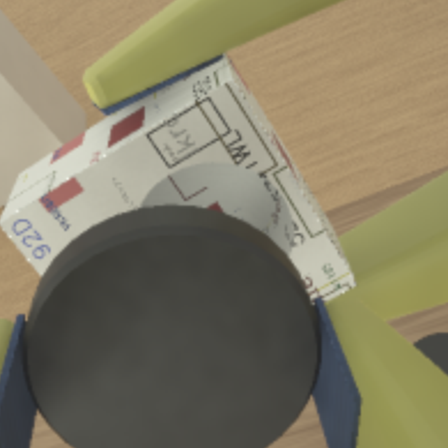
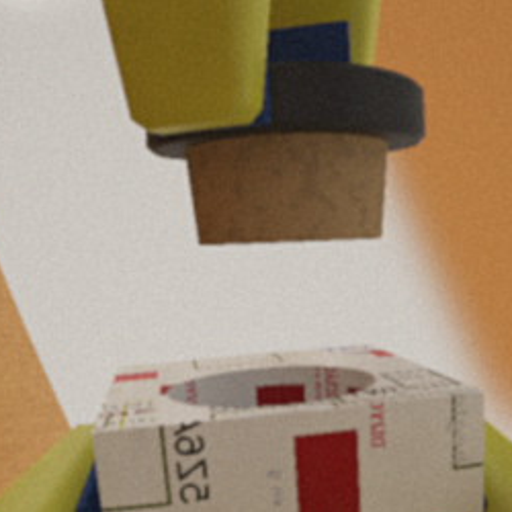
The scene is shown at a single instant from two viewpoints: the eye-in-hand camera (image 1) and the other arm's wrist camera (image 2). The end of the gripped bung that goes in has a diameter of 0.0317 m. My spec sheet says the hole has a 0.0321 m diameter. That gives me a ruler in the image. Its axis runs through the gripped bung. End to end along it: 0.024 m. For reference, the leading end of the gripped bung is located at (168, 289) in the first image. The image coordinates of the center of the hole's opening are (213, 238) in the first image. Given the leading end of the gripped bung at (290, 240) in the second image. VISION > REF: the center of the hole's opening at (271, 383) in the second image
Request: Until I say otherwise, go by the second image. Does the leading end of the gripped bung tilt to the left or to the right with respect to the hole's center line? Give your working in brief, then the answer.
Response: Leading end at (290, 240)
20 mm back along its center line: (284, 117)
If it were straight, that would be at (281, 118)
The difference has a component of 3.5 px to the right
At about 6.26 px/mm, that's 3.5 / 6.26 = 0.6 mm
Its back end leans asin(0.6 / 20) = 2° that way, so its leading end points to the left
Answer: left
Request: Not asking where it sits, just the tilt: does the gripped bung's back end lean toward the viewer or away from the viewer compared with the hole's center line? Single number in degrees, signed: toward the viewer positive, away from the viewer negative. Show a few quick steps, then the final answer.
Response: If it were straight, the gripped bung would be seen about 91° from end-on
It's seen about 89° from end-on
Its back end leans 91 - 89 = 2° toward the viewer, so its leading end points away from the viewer
Answer: 2
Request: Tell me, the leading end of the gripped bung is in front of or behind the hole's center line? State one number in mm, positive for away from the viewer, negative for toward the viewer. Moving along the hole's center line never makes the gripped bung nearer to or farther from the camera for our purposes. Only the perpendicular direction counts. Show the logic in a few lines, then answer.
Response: The second image: leading end at (290, 240), hole at (271, 383)
The first image: leading end at (168, 289), hole at (213, 238)
Let g be the gap along the axis, d the offset away from the second image's camera, and s the offset to the right in the second image
s ≈ 4.6 mm
In the second image it looks 22.6 mm out along the axis: 0.98 g + 0.18 d = 22.6
In the first image it looks -8.7 mm across the axis (right is positive): -0.96 d - 0.26 s = -8.7
Solving: g = 21.6 mm, d = 7.8 mm
Answer: 7.8
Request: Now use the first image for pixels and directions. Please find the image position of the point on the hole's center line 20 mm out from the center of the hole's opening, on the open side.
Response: (219, 290)
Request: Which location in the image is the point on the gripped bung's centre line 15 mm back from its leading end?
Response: (171, 335)
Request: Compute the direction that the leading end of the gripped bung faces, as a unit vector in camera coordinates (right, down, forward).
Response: [0.00, -0.45, 0.89]
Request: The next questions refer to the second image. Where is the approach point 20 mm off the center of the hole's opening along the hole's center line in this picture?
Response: (261, 252)
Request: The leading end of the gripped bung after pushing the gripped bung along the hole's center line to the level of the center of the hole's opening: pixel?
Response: (299, 373)
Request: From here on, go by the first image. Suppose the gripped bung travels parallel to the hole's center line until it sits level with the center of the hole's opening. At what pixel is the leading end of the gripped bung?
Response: (168, 233)
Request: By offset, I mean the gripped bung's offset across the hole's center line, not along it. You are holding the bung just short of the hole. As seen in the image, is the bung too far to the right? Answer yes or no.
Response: No
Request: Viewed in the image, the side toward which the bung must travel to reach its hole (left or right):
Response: Right
